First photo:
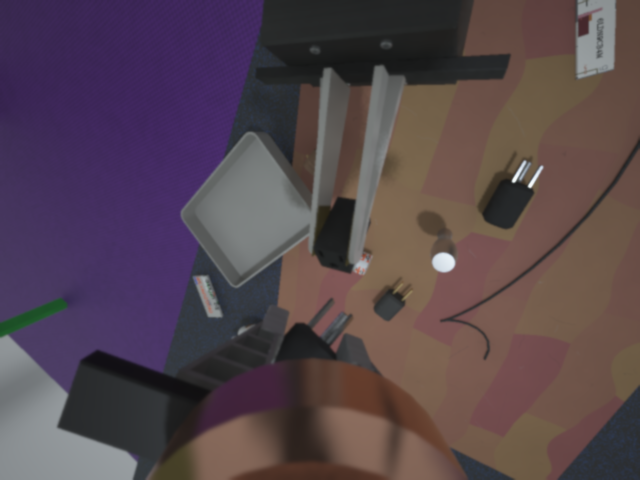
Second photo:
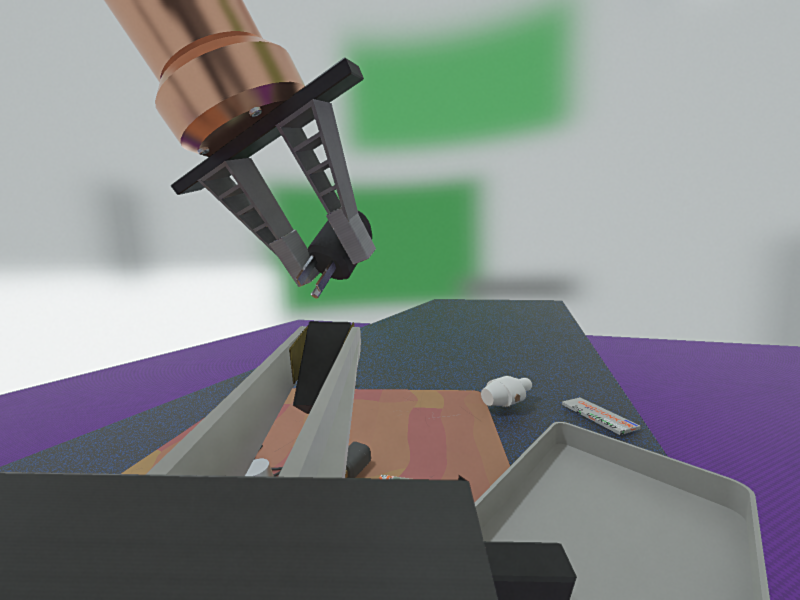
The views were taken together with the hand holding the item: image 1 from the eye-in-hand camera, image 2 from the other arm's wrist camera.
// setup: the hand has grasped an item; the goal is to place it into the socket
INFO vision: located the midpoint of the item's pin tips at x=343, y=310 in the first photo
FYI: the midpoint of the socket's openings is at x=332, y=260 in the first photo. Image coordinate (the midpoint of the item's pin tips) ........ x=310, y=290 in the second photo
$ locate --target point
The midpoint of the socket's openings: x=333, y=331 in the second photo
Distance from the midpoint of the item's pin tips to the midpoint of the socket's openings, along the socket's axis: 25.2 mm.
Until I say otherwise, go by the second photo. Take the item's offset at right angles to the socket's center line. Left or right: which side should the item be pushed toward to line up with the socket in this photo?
right
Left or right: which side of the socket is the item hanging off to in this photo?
left
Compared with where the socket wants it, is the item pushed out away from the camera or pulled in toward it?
Pushed out
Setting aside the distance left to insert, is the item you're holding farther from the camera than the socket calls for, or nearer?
Farther
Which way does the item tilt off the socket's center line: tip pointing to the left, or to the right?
Left
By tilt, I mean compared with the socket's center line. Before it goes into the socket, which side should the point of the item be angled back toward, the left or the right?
It should be angled back toward the right.
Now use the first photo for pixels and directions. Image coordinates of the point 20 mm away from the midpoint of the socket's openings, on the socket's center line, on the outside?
x=319, y=291
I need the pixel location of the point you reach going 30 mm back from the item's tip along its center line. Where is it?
x=304, y=356
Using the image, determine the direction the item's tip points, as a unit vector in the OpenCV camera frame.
[0.67, -0.69, 0.27]
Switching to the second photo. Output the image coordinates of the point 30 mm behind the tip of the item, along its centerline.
x=336, y=252
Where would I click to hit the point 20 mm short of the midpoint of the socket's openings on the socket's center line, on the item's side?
x=338, y=297
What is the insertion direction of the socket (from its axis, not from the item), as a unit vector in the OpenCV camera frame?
[-0.01, 0.86, -0.51]
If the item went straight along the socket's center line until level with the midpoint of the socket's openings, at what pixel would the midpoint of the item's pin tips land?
x=302, y=332
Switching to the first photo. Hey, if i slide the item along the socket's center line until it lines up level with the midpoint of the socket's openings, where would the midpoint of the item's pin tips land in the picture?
x=359, y=269
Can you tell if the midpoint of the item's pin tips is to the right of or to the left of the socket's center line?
Right
